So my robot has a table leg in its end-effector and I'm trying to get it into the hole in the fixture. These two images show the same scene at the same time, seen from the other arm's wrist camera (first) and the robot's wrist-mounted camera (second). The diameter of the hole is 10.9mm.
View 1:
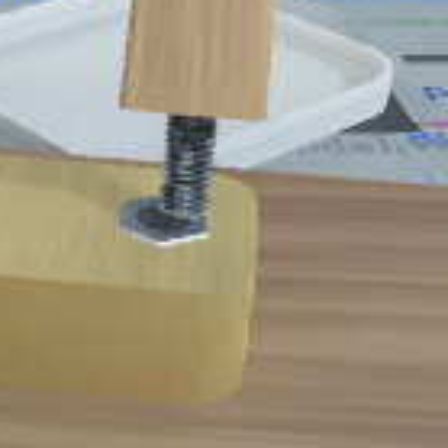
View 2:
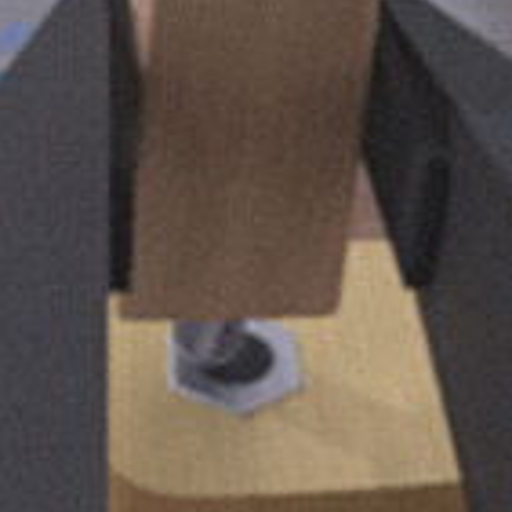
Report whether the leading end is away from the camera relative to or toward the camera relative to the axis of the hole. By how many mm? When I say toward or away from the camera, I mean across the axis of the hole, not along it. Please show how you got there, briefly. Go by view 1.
View 1: leading end at (183, 209), hole at (163, 217)
View 2: leading end at (207, 335), hole at (235, 357)
Let g be the gap along the axis, d the offset away from view 1's camera, and s the offset to the right in view 1
s ≈ 3.7 mm
In view 1 it looks 1.8 mm out along the axis: 0.87 g + 0.49 d = 1.8
In view 2 it looks 2.5 mm out along the axis: 0.69 g - 0.71 d - 0.14 s = 2.5
Solving: g = 2.9 mm, d = -1.4 mm
Answer: 1.4 mm toward
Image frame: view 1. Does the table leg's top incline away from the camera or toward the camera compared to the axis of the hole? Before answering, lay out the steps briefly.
Leading end at (183, 209)
30 mm back along its center line: (199, 52)
If it were straight, that would be at (196, 60)
The difference has a component of 10.7 px away from the camera
At about 2.16 px/mm, that's 10.7 / 2.16 = 5.0 mm
Its top leans asin(5.0 / 30) = 10° that way, so its leading end points toward the camera
Answer: Away
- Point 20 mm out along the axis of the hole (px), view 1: (171, 122)
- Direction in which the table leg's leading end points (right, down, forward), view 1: [-0.06, 0.89, 0.46]
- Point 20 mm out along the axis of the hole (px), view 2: (247, 247)
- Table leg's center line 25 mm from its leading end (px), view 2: (223, 217)
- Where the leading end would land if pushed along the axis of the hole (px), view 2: (206, 350)
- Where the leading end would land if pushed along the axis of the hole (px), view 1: (182, 222)
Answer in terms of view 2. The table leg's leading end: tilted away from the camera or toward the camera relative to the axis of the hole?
Away
